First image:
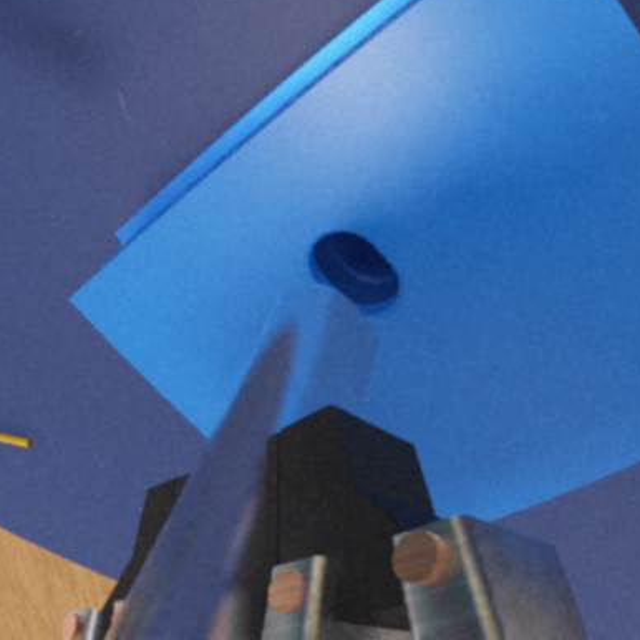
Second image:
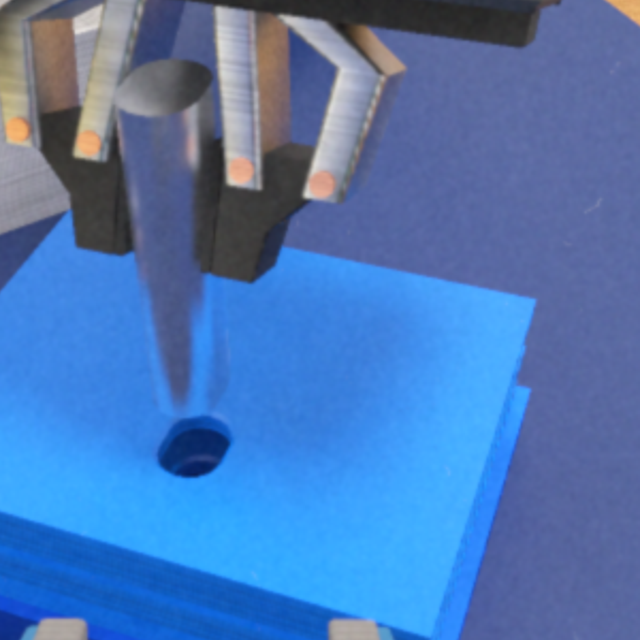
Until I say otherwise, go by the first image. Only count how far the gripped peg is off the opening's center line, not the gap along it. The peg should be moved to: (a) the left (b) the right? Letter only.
b

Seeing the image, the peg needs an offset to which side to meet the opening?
The right

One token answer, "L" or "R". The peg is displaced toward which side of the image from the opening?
L
